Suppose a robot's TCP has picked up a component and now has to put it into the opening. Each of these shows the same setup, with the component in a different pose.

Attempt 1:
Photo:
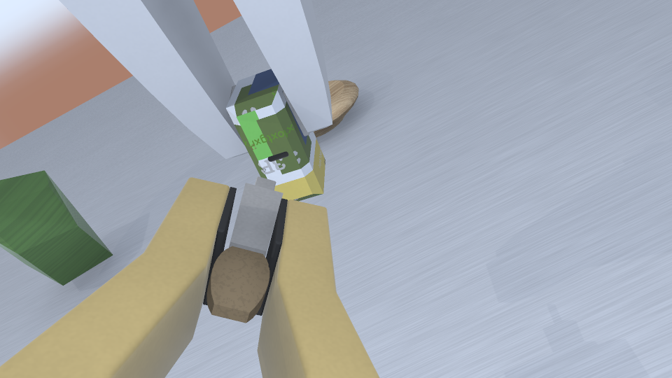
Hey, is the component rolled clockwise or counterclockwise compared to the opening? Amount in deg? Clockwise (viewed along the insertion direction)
Clockwise, 37°
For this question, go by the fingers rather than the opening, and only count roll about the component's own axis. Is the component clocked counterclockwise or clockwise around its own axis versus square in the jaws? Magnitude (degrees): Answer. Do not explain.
Clockwise, 2°
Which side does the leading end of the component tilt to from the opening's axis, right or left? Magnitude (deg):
Right, 1°
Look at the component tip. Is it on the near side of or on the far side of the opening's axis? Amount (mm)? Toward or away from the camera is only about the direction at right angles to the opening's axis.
Far side, 2.8 mm
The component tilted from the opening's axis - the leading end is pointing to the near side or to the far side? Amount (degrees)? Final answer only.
Near side, 1°
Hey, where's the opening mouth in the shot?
[278, 156]
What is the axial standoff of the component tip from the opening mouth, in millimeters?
7.8 mm

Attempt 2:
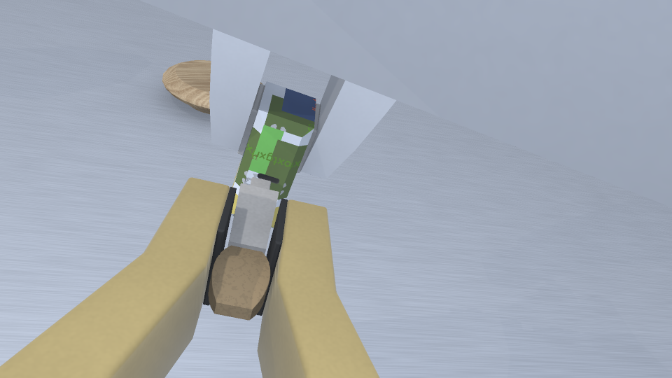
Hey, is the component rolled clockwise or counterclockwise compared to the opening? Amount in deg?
Counterclockwise, 6°
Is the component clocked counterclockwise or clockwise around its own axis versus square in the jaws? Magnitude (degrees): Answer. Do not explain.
0°
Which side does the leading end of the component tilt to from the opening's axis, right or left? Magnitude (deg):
0°
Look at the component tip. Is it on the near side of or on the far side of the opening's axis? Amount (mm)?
Near side, 0.2 mm
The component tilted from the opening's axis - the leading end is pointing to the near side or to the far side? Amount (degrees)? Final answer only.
0°
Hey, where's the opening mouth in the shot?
[268, 178]
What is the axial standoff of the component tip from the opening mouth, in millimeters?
1.8 mm

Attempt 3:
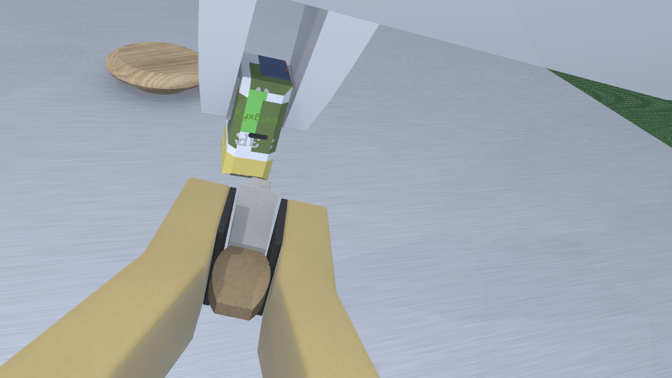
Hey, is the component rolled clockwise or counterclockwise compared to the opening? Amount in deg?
0°
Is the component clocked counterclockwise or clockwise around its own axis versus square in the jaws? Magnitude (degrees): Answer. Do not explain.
Clockwise, 1°
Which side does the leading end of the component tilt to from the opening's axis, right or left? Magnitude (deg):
Right, 10°
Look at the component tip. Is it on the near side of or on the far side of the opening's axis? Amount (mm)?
Near side, 1.5 mm
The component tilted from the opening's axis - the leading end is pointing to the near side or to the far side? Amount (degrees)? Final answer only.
Far side, 4°
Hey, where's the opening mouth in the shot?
[258, 136]
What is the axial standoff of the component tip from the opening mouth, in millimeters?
24.4 mm
